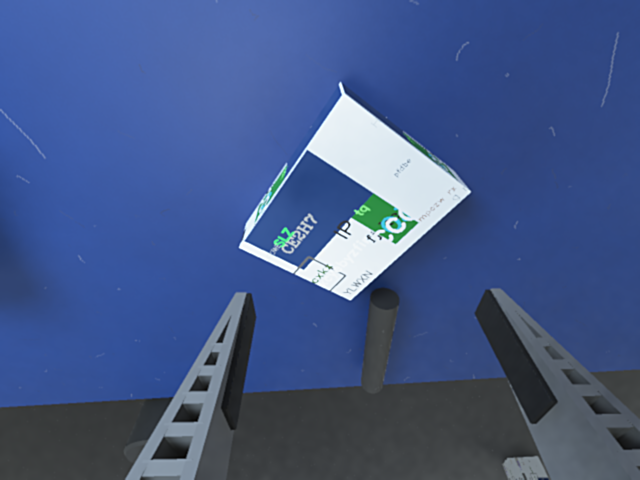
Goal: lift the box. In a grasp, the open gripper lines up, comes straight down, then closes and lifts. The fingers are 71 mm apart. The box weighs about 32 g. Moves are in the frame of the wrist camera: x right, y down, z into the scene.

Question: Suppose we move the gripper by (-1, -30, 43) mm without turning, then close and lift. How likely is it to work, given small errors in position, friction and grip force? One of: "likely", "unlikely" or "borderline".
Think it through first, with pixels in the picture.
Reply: Open fingertips: (272, 218) and (428, 216)
Their height above the table: 23 mm
Way in: clear.
Between the pads: nothing. They close 2 mm short of it.
Answer: unlikely

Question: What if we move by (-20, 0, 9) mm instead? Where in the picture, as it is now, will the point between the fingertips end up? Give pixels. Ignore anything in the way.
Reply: (306, 297)

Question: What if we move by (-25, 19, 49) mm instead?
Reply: (299, 322)

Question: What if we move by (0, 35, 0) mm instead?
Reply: (367, 415)

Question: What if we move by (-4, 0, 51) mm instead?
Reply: (343, 281)

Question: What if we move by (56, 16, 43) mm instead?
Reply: (475, 319)

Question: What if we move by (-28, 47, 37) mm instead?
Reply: (290, 395)

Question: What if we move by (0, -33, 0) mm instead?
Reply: (367, 197)

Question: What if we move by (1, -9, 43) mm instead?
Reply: (355, 264)
